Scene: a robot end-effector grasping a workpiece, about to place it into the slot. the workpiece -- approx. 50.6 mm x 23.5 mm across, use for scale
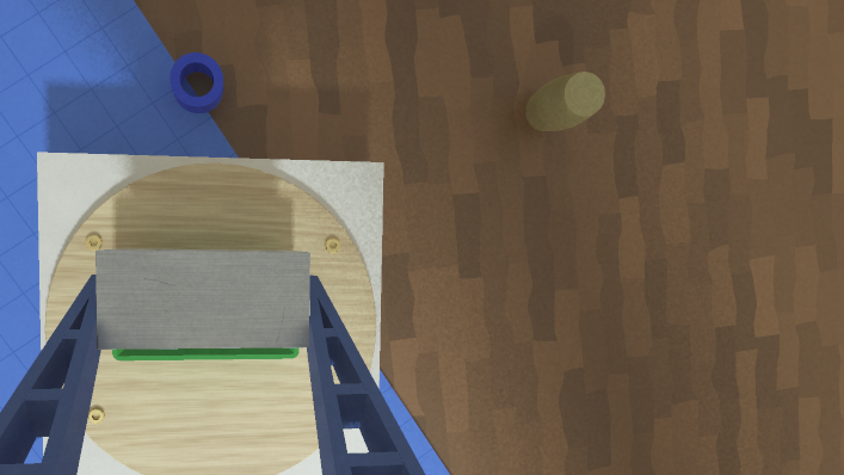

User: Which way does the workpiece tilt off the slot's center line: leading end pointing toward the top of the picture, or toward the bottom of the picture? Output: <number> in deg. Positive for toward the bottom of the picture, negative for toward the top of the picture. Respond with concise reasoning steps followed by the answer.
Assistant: Leading end at (210, 287)
30 mm back along its center line: (207, 295)
If it were straight, that would be at (207, 294)
The difference has a component of 0.4 px toward the bottom of the picture
At about 3.8 px/mm, that's 0.4 / 3.8 = 0.1 mm
Its back end leans asin(0.1 / 30) = 0° that way
So: 0

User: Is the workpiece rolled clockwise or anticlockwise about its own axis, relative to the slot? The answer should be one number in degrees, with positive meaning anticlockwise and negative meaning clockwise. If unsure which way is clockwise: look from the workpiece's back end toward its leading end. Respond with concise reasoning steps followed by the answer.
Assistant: Across its leading end, its midline runs from (126, 287) to (291, 287)
Matched to the slot, that would run from (126, 287) to (291, 287)
So it's rolled about 0°
So: 0

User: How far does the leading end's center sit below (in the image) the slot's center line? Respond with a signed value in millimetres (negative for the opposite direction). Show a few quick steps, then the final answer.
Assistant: Leading end at (210, 287), slot at (207, 307)
Gap along the axis ≈ 18.1 mm
Pushed straight in, it lands at (211, 283)
Its miss has a component of 23.5 px toward the top of the picture
Scale that way ≈ 2.92 px/mm
Offset = 23.5 / 2.92 = 8.0 mm
So: -8.0
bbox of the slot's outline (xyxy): [122, 264, 289, 350]
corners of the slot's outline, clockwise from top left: (122, 264), (289, 265), (288, 348), (123, 350)
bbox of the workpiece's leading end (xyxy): [126, 248, 291, 325]
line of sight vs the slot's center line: 6 deg
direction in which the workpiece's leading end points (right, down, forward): [-0.12, -0.08, 0.99]
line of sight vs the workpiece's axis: 4 deg
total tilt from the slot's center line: 0 deg
